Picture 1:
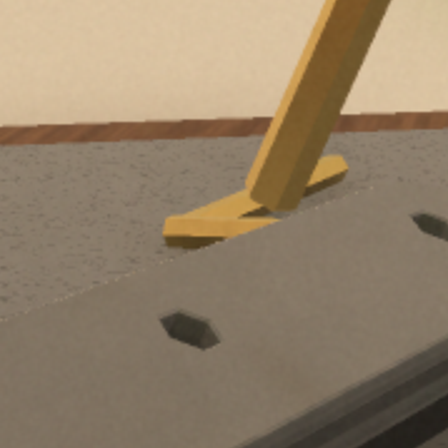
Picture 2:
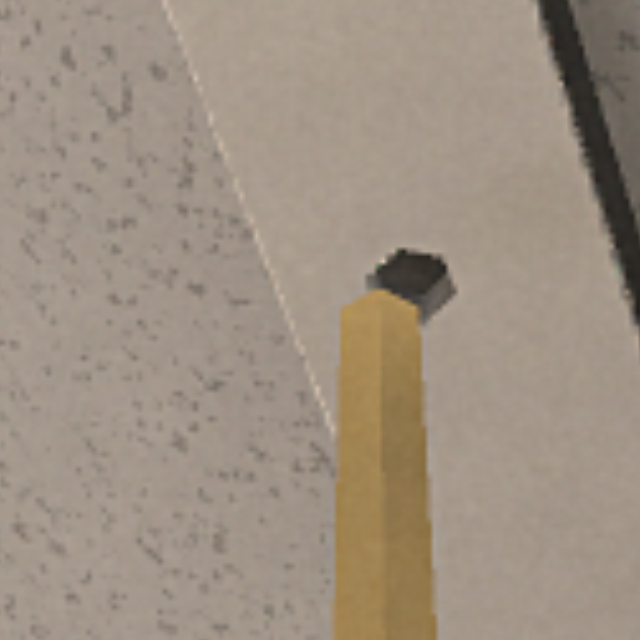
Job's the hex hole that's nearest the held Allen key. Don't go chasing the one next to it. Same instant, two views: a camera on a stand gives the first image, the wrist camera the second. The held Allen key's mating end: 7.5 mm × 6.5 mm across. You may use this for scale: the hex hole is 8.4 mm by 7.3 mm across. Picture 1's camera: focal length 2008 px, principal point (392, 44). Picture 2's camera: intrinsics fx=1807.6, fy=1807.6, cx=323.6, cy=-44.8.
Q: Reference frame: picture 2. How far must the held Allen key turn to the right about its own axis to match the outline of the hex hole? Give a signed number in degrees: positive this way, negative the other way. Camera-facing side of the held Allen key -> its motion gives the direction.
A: -17
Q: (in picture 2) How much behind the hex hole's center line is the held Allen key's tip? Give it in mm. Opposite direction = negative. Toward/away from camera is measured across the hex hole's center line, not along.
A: -7.4
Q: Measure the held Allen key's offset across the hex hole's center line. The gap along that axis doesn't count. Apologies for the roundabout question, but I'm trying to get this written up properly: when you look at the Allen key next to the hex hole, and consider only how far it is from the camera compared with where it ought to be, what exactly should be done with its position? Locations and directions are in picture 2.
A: Move it farther from the camera
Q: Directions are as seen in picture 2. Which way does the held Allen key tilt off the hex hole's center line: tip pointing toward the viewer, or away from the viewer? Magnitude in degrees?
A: 0°
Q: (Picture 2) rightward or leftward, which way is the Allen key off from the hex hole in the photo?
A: leftward
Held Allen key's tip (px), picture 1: (269, 199)
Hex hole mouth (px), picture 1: (190, 328)
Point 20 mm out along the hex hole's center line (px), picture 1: (248, 197)
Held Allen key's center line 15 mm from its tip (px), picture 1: (313, 99)
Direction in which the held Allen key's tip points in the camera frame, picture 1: [-0.39, 0.86, 0.32]
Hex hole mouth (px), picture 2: (412, 288)
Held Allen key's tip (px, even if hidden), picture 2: (379, 324)
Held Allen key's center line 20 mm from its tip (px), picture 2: (382, 473)
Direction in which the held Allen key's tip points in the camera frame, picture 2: [0.02, -0.36, 0.93]
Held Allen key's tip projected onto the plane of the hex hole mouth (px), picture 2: (377, 220)
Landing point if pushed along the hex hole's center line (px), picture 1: (219, 310)
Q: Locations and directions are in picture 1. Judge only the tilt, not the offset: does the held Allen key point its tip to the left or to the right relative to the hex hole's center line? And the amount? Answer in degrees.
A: 0°
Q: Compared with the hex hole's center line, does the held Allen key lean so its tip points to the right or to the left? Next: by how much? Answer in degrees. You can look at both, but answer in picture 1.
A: 0°
